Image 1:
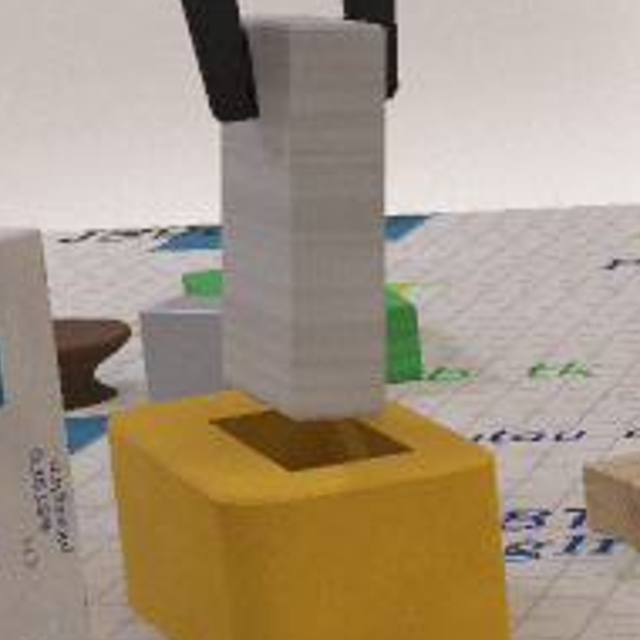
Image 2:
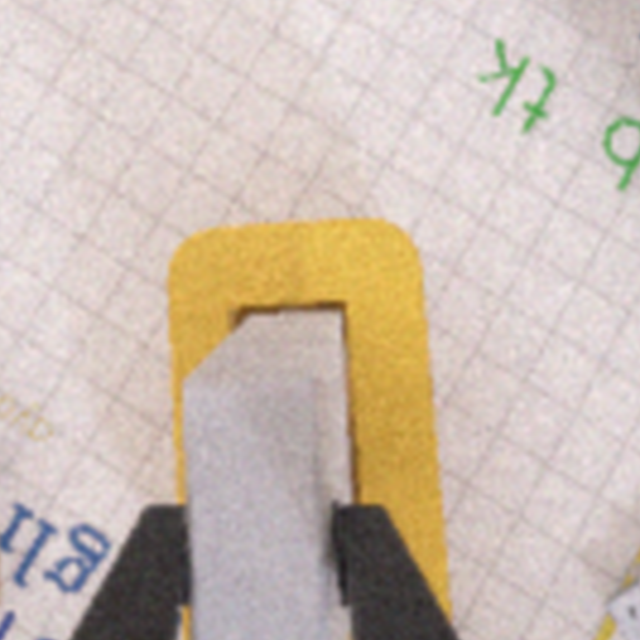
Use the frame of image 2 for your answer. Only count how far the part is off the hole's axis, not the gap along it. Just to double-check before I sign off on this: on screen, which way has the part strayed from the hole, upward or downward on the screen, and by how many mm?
Upward, 2.1 mm
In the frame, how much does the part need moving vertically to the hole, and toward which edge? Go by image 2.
2.1 mm, toward the bottom edge
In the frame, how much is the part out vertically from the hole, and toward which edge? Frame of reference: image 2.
2.1 mm, toward the top edge
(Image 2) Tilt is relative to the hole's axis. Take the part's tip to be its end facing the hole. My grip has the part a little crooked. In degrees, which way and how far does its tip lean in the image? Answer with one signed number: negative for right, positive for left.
-6°
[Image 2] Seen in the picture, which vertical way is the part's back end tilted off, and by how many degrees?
Down, 2°
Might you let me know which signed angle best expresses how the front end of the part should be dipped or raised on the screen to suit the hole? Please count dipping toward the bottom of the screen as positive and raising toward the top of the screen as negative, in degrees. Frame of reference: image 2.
+2°
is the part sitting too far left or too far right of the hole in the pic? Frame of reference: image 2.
too far right
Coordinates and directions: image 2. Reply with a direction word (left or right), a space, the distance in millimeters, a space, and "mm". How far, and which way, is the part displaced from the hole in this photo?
right 1.0 mm
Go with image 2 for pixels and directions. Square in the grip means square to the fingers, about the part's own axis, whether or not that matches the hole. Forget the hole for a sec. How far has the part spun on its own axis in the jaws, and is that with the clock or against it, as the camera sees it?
3 degrees against the clock
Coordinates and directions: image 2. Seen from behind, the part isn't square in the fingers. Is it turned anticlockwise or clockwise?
anticlockwise
